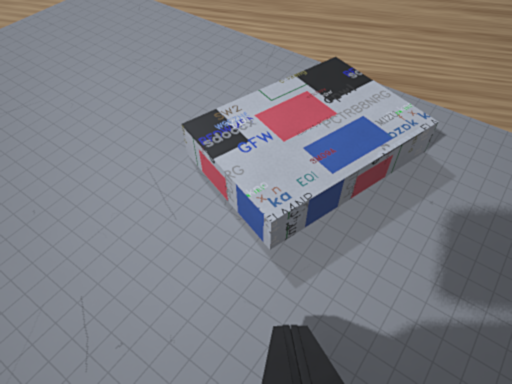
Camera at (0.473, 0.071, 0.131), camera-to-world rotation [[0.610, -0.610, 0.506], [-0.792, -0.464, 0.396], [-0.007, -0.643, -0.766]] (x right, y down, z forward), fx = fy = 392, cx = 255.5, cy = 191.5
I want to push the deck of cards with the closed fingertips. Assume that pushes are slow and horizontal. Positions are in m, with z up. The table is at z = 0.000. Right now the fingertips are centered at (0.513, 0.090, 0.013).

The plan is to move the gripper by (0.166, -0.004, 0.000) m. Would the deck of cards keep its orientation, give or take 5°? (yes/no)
yes

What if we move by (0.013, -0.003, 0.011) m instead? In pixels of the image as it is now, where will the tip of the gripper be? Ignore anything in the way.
(324, 290)
